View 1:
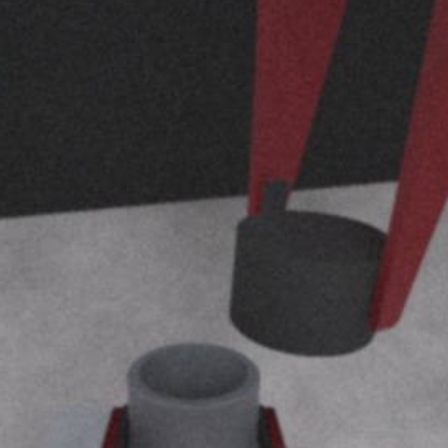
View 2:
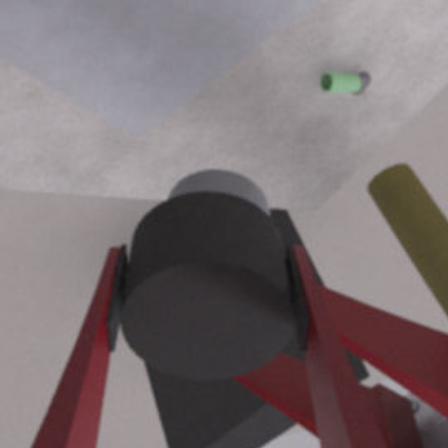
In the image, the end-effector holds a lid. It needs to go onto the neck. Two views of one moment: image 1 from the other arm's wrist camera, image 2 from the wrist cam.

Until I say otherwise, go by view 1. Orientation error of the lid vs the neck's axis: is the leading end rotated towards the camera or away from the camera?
Away
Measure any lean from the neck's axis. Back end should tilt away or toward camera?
away
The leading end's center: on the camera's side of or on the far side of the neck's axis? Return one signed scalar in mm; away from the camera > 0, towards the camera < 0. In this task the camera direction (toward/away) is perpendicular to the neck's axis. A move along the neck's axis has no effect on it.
21
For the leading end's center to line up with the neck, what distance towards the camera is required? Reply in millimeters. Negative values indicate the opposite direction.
21
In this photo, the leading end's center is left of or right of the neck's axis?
Right
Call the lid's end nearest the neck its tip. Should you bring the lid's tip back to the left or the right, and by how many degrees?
The right, 3.5°
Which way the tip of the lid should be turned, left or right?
It should be turned to the right.
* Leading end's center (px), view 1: (300, 320)
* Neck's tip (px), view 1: (193, 371)
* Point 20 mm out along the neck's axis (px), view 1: (193, 274)
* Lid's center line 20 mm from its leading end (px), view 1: (314, 234)
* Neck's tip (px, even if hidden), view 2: (206, 333)
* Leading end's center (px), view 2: (206, 250)
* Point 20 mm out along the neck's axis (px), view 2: (199, 407)
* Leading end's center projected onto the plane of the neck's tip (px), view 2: (207, 241)
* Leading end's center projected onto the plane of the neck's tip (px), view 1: (299, 331)
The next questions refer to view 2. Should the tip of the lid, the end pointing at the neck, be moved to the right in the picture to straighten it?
Yes
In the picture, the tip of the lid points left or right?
left
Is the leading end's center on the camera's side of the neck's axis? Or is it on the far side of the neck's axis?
Camera's side
